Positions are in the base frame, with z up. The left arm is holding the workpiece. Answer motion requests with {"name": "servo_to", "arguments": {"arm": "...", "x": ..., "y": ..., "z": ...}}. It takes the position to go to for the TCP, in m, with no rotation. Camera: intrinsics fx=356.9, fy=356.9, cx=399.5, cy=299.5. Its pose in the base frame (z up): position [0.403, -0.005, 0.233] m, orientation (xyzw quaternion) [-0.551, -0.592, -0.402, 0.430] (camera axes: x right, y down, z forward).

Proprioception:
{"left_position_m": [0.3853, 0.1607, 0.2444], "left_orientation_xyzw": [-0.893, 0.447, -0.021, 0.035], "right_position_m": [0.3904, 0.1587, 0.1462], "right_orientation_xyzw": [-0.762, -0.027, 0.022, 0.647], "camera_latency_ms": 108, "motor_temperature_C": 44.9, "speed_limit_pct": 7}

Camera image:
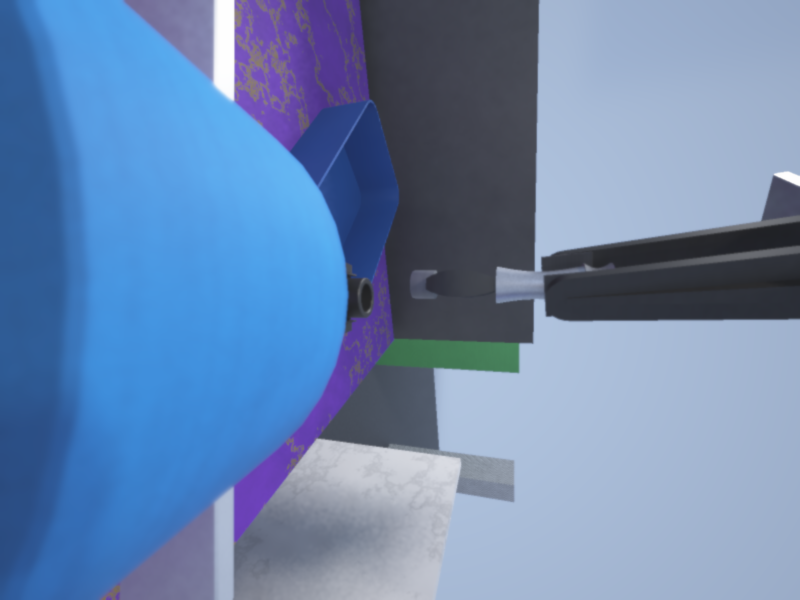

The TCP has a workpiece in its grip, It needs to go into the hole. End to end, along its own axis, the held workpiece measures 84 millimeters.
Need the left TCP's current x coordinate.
0.3853 m

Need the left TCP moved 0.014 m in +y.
{"name": "servo_to", "arguments": {"arm": "left", "x": 0.3853, "y": 0.1747, "z": 0.2444}}

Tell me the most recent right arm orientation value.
[-0.762, -0.027, 0.022, 0.647]
